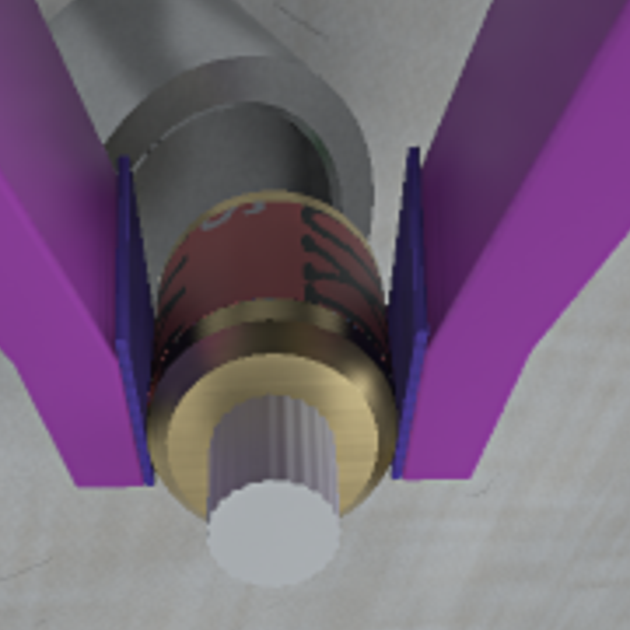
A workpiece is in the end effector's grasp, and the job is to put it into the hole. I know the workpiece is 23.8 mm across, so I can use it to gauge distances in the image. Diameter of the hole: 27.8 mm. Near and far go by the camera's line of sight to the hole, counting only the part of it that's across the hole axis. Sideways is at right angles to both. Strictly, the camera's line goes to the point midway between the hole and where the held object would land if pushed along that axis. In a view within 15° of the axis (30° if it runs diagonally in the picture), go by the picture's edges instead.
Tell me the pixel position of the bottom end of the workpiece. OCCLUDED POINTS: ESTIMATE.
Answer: (270, 297)
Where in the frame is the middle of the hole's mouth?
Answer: (225, 247)
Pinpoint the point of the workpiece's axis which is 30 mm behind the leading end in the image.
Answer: (272, 478)
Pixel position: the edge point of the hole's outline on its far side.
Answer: (289, 321)
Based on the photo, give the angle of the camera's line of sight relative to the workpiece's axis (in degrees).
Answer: 30.0°
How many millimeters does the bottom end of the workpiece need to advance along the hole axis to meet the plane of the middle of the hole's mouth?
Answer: 13.0 mm
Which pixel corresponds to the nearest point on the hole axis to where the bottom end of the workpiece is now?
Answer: (275, 305)
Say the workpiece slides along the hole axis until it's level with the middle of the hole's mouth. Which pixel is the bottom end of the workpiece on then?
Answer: (220, 239)
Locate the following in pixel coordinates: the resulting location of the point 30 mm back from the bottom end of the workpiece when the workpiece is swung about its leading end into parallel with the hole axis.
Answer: (409, 458)
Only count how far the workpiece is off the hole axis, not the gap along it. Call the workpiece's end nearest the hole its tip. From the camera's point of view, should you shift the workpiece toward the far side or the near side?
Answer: The far side
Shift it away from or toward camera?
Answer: Away
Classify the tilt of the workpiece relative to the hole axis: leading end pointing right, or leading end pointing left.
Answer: Right
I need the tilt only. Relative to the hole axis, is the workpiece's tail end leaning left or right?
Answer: Left
